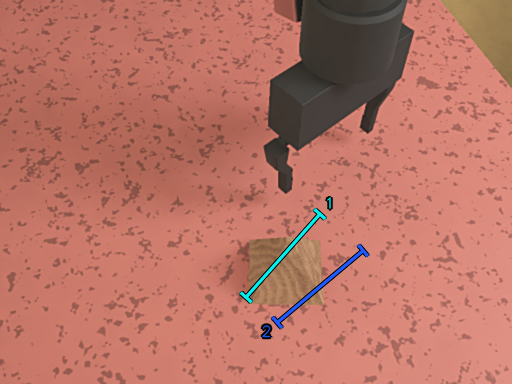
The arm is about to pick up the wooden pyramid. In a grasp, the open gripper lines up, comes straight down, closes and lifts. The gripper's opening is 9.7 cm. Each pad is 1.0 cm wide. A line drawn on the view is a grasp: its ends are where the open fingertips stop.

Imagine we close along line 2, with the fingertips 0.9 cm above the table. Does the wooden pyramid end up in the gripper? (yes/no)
no
